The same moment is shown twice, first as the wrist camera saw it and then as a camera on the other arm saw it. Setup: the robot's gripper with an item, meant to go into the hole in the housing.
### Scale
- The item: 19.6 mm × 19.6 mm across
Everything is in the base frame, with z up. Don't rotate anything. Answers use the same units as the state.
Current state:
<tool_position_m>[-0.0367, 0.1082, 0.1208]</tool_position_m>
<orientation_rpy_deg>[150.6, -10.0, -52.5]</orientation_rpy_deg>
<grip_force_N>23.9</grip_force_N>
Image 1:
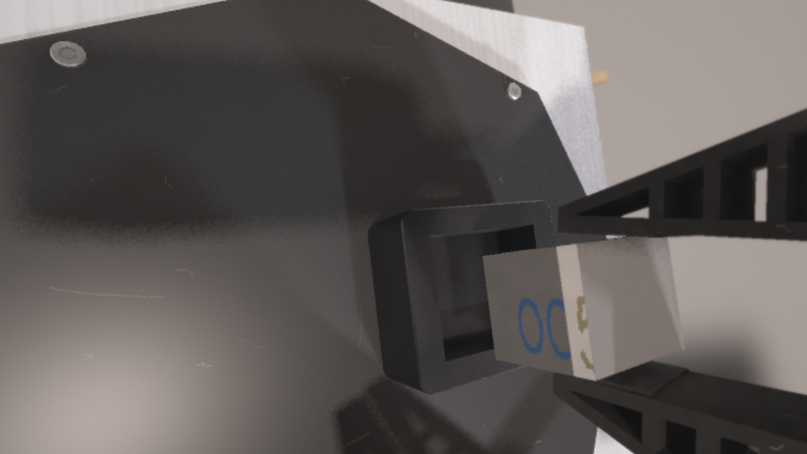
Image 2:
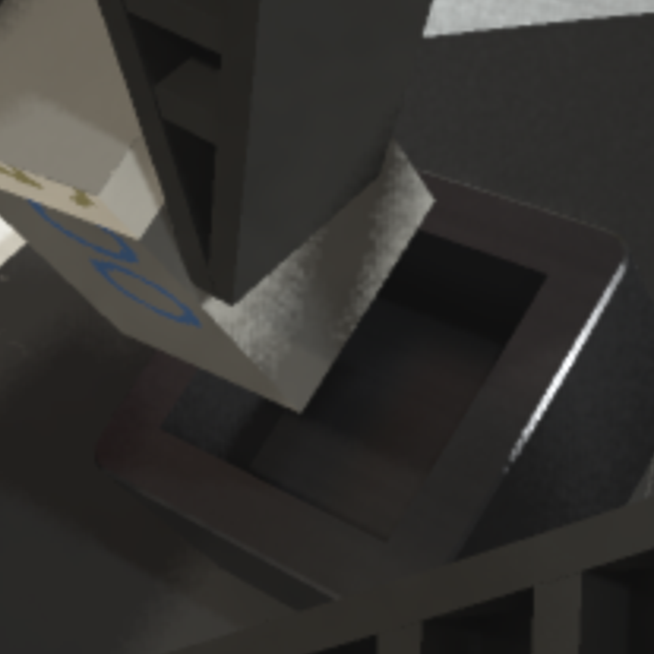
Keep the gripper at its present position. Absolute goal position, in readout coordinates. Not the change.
[-0.0367, 0.1082, 0.1208]
